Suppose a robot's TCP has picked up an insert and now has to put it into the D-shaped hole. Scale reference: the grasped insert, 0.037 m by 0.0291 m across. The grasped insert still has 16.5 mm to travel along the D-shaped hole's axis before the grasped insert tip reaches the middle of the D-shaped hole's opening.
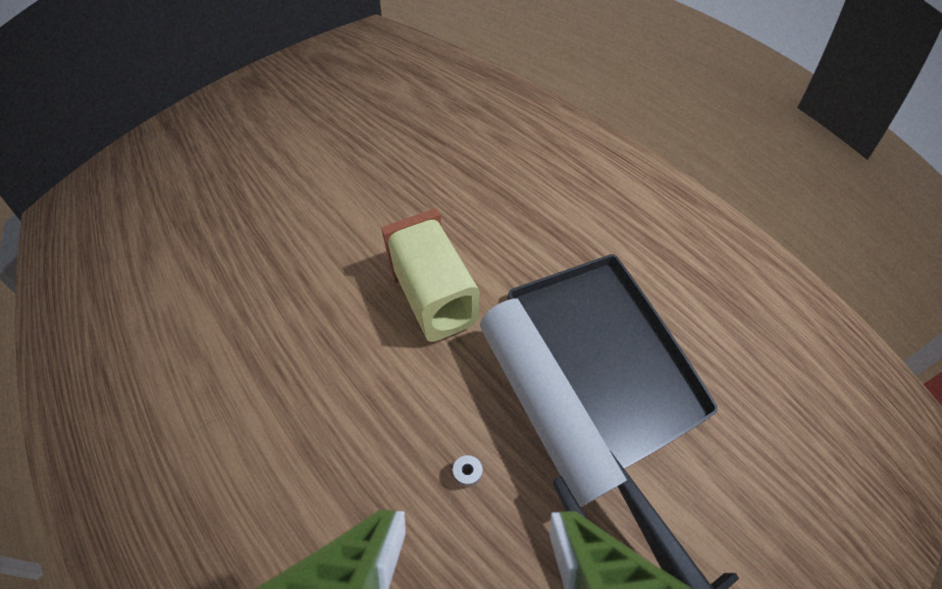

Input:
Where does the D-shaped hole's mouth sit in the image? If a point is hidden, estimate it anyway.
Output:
[457, 313]

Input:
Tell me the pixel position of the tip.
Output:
[503, 316]

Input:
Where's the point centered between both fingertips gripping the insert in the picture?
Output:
[581, 464]

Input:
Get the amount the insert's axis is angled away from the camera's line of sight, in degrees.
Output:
62.4°

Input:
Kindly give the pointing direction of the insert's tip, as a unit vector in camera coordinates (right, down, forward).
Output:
[-0.42, -0.75, 0.52]

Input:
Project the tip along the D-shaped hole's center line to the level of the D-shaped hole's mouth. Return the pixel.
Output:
[492, 298]

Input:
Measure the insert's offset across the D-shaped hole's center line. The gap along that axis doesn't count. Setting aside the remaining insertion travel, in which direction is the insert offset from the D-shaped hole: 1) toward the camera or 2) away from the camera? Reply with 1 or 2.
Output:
2

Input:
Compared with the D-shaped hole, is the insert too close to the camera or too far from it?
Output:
Too far

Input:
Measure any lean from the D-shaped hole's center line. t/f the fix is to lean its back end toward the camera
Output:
false

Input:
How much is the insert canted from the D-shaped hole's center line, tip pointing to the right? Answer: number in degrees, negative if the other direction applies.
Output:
1.0

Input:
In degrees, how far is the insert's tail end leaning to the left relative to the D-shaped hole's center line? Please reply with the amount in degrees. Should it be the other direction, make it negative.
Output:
1.0
